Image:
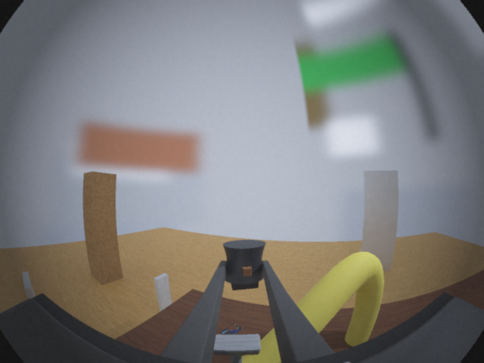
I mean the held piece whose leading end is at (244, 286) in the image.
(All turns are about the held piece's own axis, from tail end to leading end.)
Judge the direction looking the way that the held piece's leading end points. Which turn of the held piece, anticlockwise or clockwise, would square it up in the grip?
clockwise
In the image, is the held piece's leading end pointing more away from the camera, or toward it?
away
